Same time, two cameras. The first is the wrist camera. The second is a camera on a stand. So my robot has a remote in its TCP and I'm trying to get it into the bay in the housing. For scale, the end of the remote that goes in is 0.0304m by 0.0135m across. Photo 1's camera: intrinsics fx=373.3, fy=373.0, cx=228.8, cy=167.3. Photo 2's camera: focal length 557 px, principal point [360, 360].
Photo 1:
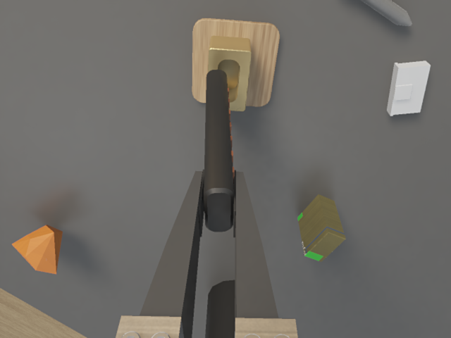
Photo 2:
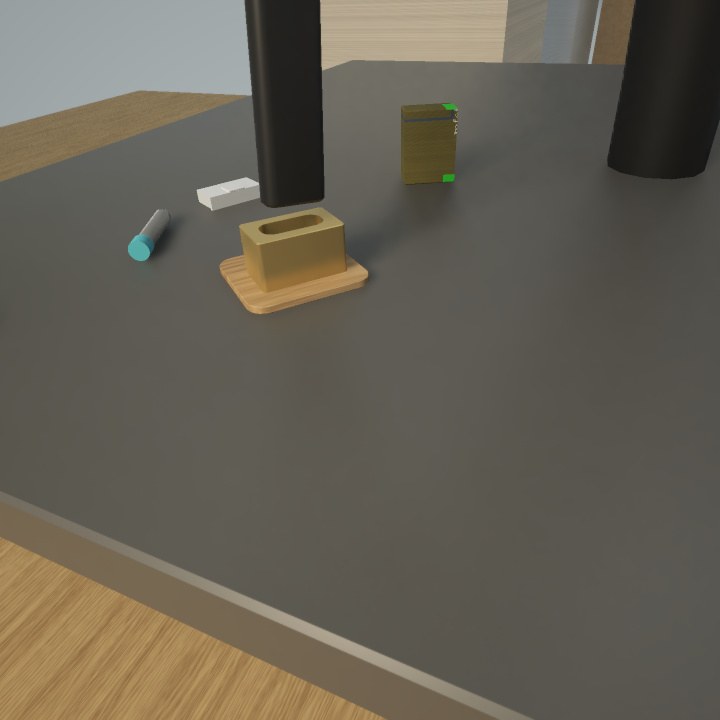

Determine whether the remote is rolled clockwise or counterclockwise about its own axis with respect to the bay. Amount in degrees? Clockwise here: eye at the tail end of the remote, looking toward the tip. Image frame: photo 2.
counterclockwise, 4°
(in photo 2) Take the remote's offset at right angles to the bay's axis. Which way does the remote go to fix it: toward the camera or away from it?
Away from the camera, 6.8 mm.
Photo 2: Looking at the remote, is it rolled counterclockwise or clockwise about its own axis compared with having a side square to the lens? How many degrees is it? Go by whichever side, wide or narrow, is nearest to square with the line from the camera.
counterclockwise, 24°
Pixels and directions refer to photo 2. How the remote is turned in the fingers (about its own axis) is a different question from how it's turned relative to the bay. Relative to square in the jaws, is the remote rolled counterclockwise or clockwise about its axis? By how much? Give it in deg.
0°
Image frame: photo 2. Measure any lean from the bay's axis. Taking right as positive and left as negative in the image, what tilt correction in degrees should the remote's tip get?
4°
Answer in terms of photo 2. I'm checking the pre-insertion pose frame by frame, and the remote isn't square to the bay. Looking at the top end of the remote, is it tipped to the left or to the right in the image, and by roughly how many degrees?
To the right, about 4°
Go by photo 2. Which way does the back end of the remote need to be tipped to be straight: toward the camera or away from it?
The back end needs to be tipped toward the camera.
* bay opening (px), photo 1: [227, 81]
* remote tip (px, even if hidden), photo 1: [216, 89]
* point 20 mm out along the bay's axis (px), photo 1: [227, 95]
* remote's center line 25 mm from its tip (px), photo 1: [217, 110]
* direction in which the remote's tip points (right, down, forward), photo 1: [-0.03, -0.68, 0.73]
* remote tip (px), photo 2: [293, 202]
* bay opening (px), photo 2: [291, 224]
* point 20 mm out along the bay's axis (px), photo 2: [286, 183]
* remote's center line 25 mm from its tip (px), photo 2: [290, 145]
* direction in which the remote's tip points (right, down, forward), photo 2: [-0.01, 0.86, 0.50]
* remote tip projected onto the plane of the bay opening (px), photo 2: [296, 229]
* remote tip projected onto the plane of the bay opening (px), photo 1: [217, 80]
